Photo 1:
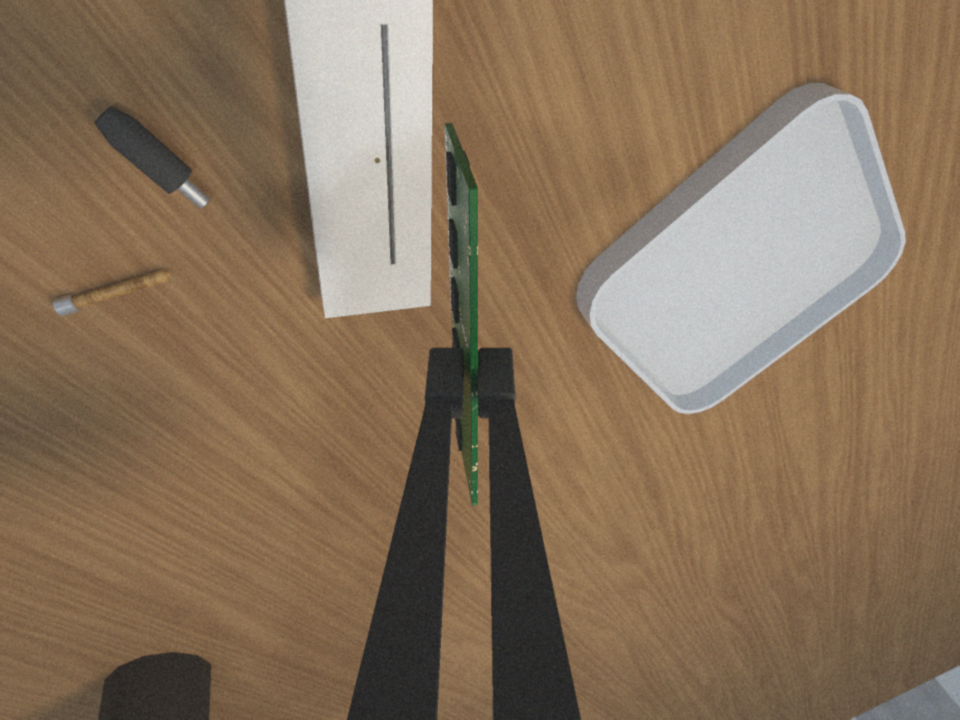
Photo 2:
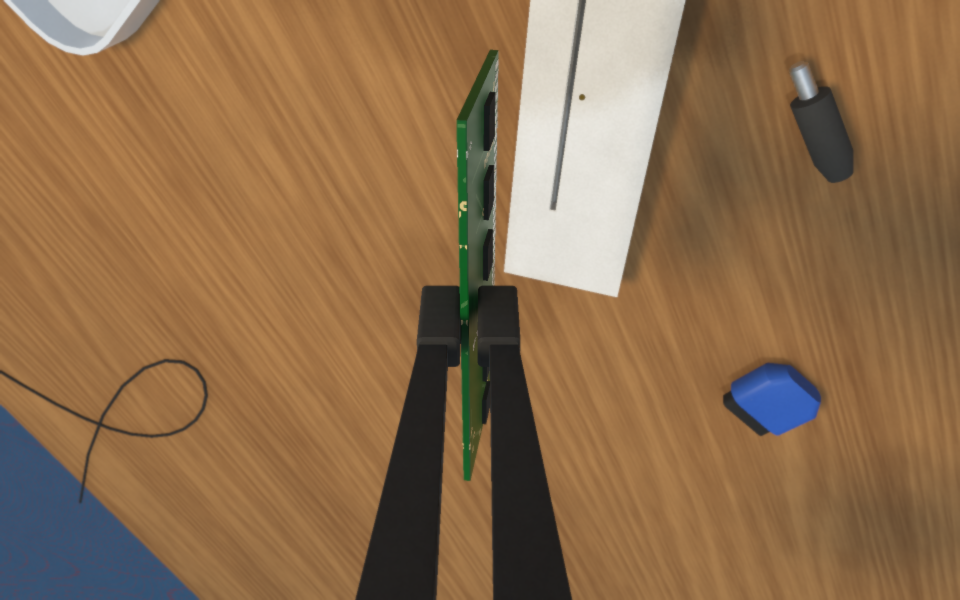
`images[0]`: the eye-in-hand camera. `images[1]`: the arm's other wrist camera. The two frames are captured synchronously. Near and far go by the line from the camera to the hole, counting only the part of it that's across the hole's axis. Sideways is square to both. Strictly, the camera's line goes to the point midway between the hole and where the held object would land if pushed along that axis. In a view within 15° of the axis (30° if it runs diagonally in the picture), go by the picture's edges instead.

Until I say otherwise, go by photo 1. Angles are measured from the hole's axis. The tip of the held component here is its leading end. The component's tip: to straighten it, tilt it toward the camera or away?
Toward, by 2°.
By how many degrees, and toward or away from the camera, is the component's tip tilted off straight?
2 degrees, away from the camera.
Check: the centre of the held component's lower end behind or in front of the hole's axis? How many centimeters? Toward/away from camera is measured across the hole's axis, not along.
0.0 cm
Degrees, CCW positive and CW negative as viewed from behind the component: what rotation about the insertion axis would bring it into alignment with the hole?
-3°
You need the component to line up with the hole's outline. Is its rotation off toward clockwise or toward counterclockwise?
It's off toward counterclockwise.
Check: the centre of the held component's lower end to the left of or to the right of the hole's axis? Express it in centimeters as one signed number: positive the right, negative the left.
0.0
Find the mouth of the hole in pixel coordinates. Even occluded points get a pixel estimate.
[389, 159]
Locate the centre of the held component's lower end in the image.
[453, 296]
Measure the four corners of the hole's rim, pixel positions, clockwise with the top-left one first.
[381, 30], [387, 30], [395, 260], [390, 261]
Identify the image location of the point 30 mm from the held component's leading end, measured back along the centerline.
[473, 376]
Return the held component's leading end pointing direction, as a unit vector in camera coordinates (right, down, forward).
[-0.17, -0.63, 0.75]
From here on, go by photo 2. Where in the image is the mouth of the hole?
[569, 94]
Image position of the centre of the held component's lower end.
[491, 243]
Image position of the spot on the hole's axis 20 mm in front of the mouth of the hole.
[555, 120]
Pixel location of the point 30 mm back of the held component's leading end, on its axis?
[466, 332]
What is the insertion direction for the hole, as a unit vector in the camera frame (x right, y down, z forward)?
[0.29, -0.59, 0.76]
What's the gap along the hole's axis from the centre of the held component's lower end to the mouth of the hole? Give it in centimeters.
8.8 cm
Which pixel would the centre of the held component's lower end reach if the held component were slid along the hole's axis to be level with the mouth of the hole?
[568, 94]
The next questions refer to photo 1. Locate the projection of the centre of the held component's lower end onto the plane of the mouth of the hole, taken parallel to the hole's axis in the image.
[389, 160]
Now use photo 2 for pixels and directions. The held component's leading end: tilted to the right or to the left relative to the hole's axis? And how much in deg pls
left, 6°
